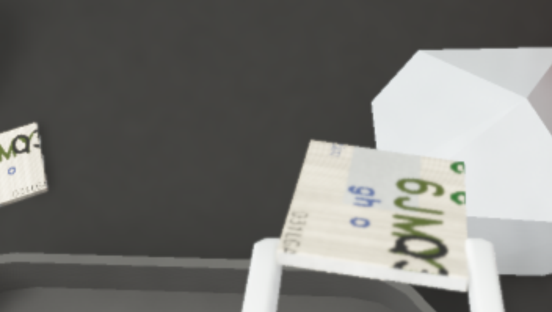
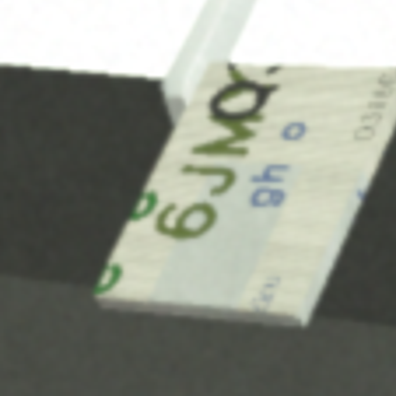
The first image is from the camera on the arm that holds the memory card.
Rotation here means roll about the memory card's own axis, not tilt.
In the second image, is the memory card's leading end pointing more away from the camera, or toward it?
toward
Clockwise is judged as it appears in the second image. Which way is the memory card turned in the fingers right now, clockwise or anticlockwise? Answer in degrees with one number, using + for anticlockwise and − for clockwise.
6.9
